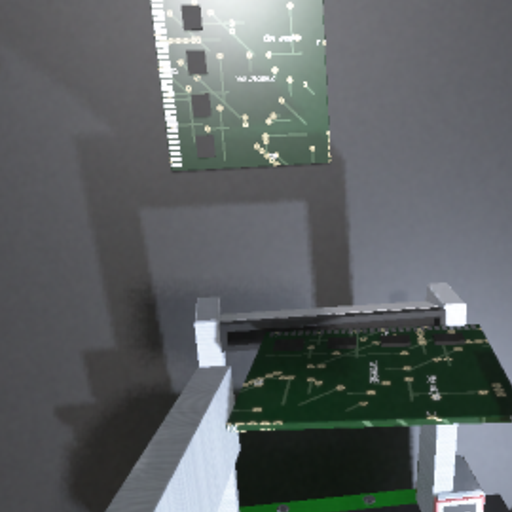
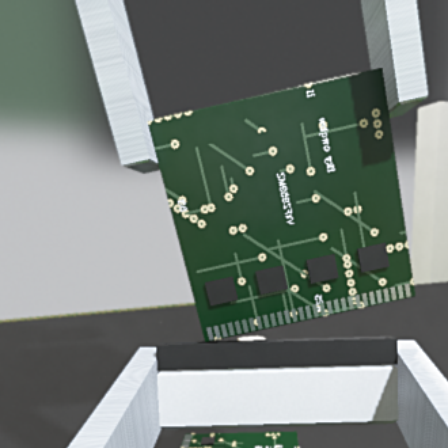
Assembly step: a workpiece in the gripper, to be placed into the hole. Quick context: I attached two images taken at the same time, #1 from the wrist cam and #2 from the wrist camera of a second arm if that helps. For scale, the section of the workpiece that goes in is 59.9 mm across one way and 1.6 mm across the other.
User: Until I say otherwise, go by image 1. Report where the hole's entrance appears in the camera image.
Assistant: [336, 330]
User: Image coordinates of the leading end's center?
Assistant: [372, 330]
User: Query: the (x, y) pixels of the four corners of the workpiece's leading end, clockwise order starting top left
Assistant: [269, 331], [475, 324], [475, 329], [270, 337]
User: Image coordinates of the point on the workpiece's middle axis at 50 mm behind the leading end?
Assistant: [374, 405]
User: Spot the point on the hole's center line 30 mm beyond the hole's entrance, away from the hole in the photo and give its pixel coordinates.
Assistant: [353, 350]
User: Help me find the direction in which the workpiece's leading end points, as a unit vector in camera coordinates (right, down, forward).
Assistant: [0.03, -0.34, 0.94]
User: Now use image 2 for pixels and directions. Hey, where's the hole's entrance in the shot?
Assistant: [276, 340]
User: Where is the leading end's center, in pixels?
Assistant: [309, 319]
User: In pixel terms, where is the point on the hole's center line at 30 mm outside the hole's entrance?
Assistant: [273, 232]
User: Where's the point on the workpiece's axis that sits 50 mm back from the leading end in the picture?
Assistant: [271, 131]
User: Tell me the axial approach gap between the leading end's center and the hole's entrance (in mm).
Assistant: 5.8 mm
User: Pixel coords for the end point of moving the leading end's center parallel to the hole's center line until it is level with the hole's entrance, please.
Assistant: [310, 339]
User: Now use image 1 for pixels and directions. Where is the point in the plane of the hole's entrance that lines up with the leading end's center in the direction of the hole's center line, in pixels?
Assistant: [368, 327]
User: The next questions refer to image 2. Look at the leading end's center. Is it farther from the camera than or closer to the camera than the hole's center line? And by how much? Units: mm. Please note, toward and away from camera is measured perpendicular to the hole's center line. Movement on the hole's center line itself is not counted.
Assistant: Farther, 0.6 mm
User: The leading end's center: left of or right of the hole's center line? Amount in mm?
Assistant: Right, 9.4 mm
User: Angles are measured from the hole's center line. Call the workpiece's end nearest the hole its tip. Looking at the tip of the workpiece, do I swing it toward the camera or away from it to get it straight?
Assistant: Toward
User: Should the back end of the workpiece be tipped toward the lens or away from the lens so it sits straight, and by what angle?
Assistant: Away from the lens, 9°
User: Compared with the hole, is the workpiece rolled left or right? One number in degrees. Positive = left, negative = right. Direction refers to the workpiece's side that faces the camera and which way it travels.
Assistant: -1
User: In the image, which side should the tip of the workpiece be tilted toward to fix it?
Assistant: Left
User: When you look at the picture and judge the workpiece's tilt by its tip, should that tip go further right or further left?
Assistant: The tip should go further left.
